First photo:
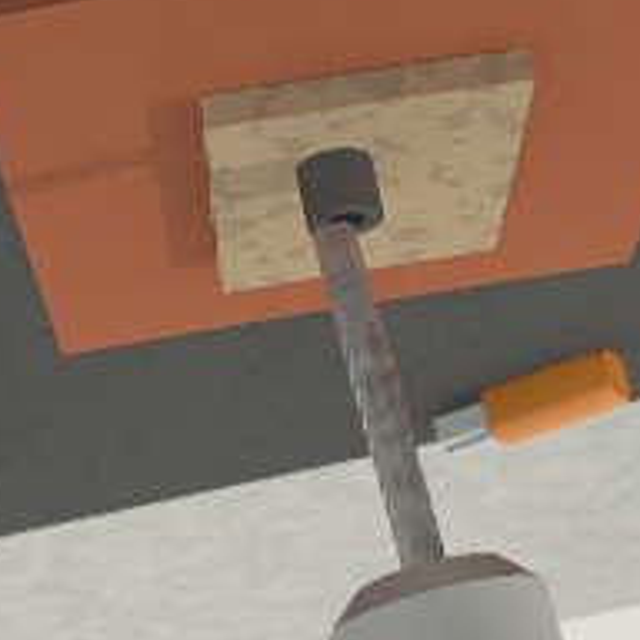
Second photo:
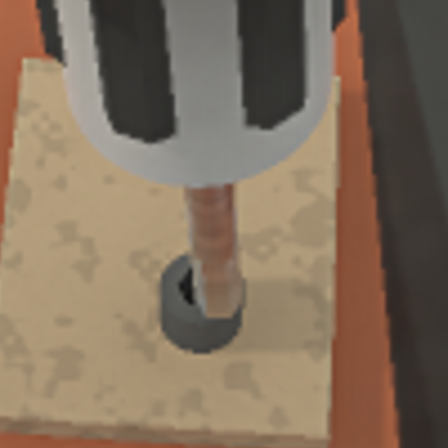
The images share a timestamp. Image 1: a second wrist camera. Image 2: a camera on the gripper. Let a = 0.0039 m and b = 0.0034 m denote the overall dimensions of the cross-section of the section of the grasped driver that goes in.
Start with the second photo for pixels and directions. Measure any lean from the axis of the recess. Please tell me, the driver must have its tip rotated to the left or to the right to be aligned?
To the left.
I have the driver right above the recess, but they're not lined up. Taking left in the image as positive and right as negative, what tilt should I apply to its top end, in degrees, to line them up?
-4°
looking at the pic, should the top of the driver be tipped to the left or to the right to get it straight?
right
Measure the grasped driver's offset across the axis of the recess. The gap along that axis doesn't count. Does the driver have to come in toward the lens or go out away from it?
out
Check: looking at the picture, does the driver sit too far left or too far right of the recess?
Too far right
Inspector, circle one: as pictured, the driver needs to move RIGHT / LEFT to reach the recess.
Left
